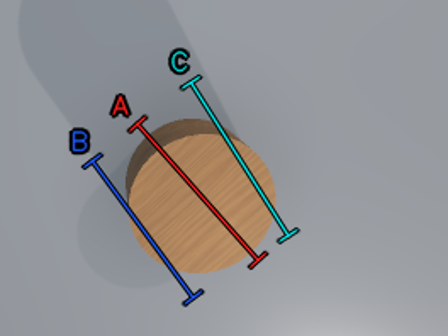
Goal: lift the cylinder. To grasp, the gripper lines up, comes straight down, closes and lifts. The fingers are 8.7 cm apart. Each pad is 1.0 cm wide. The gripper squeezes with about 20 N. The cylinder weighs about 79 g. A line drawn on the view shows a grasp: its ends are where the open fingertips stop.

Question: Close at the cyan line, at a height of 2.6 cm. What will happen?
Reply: It slips out as the fingers close.
